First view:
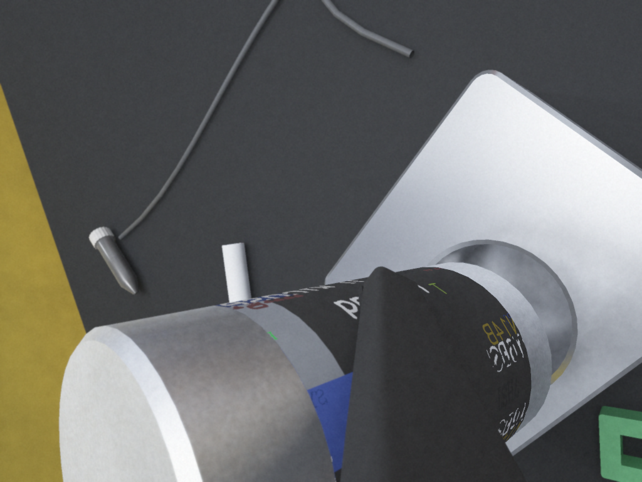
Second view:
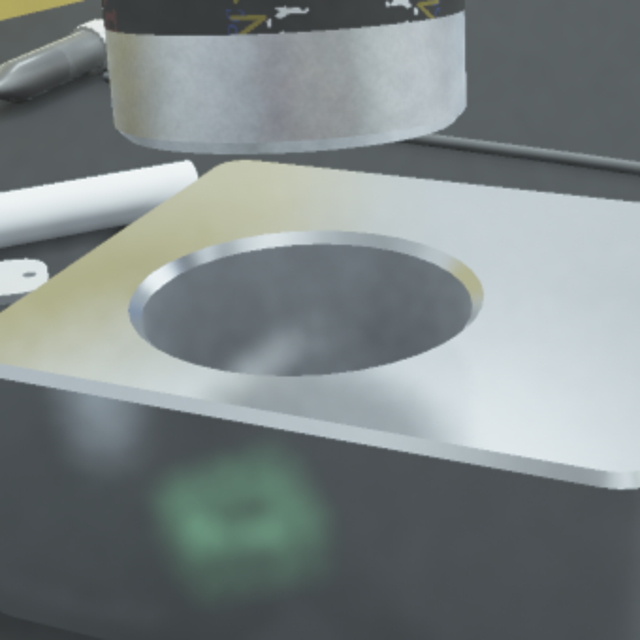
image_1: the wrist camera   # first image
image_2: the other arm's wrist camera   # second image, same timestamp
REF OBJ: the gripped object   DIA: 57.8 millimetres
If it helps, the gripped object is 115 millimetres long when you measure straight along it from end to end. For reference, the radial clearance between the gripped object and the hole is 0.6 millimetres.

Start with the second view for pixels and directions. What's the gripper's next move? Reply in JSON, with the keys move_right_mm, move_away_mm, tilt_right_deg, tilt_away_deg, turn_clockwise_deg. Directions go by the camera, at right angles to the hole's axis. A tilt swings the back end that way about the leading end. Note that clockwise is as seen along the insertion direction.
{"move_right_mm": 1.0, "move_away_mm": 2.3, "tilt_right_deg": 0, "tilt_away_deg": -9, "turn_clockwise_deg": 0}

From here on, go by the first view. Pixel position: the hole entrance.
[486, 319]

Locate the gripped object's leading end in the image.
[462, 347]

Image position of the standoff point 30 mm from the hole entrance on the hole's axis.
[458, 340]

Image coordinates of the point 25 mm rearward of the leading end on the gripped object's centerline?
[421, 366]

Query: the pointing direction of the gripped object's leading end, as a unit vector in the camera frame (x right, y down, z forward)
[0.71, -0.07, 0.70]

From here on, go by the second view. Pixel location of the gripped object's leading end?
[291, 125]

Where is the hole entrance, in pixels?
[306, 295]

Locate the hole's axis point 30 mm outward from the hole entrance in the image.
[297, 131]

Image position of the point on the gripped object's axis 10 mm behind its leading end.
[287, 63]

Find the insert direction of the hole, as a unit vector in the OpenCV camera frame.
[0.03, 0.87, 0.50]

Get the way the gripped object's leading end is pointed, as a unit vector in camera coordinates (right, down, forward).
[0.05, 0.93, 0.36]

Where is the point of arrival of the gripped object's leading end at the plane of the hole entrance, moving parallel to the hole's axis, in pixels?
[300, 301]

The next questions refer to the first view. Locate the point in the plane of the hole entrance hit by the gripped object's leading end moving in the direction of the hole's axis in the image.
[491, 324]

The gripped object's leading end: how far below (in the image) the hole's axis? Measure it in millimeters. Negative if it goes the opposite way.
1.5

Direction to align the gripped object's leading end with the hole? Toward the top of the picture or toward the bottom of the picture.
up
